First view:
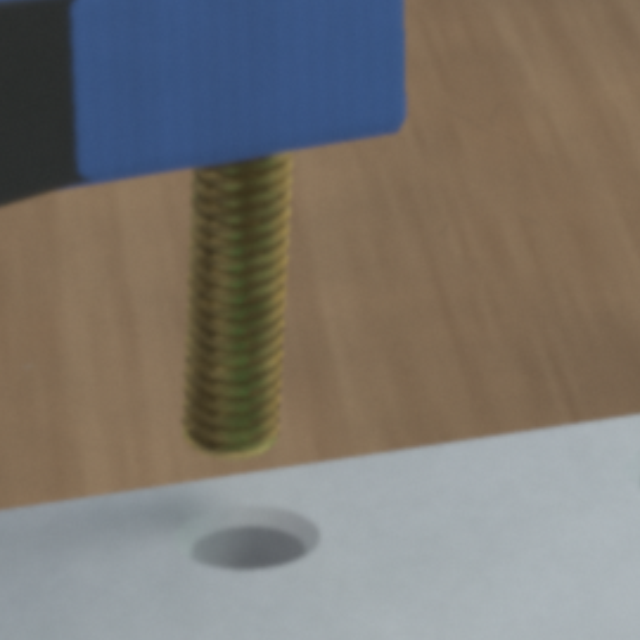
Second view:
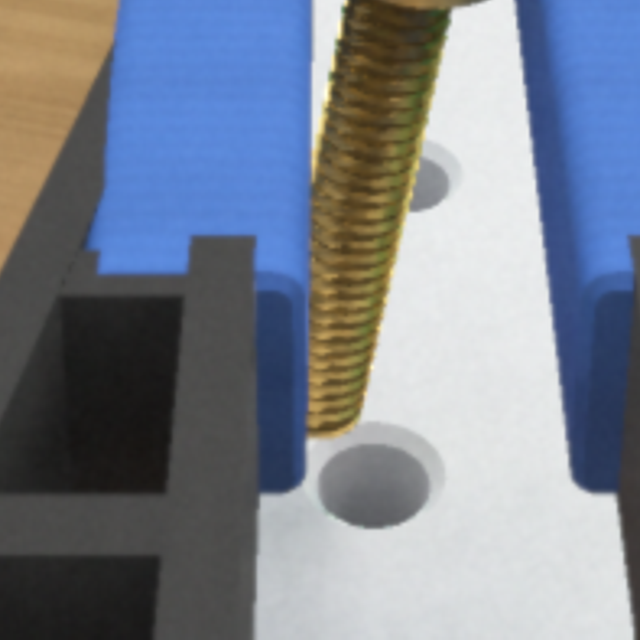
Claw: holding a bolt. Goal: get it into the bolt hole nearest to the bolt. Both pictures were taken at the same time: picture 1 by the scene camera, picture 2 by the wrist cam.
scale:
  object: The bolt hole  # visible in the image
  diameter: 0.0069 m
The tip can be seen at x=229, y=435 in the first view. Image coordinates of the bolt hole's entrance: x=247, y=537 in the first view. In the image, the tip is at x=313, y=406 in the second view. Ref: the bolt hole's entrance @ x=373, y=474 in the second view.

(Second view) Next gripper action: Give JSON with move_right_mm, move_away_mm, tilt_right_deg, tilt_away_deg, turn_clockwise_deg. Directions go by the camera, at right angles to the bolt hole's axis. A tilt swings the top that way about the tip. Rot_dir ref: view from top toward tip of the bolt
{"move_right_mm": 3.6, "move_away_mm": -0.4, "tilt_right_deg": -9, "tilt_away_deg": 0, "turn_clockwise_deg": 0}
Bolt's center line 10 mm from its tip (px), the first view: x=236, y=292
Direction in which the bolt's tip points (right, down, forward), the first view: [-0.04, 0.89, 0.45]
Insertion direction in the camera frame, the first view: [0.03, 0.95, 0.31]
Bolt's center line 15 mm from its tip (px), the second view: x=355, y=206
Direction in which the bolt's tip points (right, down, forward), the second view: [-0.16, 0.87, 0.46]
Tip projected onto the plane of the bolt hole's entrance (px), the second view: x=313, y=469
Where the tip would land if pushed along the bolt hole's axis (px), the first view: x=231, y=512
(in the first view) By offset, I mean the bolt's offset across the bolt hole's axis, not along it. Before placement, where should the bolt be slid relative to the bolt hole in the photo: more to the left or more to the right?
It should be slid more to the right.
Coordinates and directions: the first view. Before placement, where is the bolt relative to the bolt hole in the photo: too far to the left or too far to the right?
It's too far to the left.
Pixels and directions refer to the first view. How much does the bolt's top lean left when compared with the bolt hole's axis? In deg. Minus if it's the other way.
-4
